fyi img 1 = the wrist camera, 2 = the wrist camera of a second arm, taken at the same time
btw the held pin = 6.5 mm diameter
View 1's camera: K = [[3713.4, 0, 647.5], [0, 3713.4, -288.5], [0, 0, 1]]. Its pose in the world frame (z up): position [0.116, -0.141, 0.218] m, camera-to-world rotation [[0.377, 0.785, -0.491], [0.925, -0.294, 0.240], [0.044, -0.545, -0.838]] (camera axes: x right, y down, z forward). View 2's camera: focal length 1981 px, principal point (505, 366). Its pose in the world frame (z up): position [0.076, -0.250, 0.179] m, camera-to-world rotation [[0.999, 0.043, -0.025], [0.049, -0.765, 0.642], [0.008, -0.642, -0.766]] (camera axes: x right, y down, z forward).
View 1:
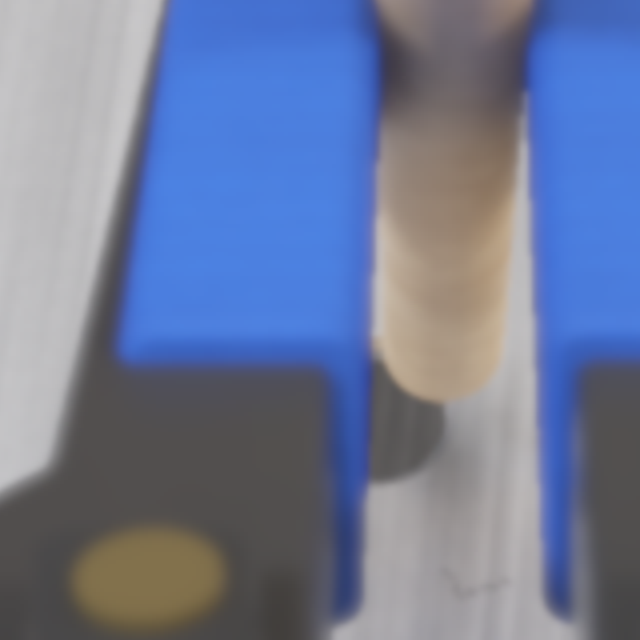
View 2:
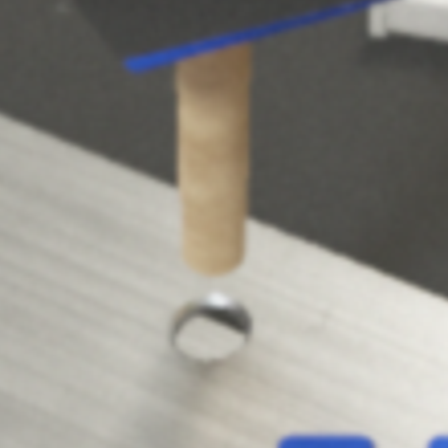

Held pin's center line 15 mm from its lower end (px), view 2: (213, 149)
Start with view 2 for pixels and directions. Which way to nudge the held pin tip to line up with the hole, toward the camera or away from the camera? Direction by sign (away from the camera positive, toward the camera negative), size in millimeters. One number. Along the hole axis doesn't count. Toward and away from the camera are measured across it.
-3.4
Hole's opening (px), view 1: (377, 409)
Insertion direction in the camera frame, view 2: [-0.01, 0.64, 0.77]
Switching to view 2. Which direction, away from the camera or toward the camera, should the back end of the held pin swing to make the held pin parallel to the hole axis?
Away
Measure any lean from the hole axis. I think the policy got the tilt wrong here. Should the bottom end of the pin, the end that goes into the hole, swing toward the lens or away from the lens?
toward
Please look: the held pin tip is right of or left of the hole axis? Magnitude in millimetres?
1.5 mm right
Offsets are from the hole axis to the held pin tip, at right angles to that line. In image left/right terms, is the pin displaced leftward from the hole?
No
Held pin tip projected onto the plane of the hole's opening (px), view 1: (443, 397)
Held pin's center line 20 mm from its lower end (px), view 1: (447, 221)
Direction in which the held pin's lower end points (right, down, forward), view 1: [-0.06, 0.45, 0.89]
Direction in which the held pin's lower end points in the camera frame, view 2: [-0.12, 0.61, 0.78]
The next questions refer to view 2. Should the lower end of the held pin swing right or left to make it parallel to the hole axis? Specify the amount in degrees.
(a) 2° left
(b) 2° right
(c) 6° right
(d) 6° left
c
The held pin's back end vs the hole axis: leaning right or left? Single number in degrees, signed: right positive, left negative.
6
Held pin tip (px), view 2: (213, 252)
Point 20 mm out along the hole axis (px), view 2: (188, 190)
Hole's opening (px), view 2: (210, 327)
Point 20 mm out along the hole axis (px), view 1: (371, 257)
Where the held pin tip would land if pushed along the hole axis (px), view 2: (221, 301)
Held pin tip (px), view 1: (443, 342)
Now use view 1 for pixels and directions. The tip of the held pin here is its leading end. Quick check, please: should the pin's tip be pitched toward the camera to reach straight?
Yes
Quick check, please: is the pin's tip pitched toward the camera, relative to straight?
No
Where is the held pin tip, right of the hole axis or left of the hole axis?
Right
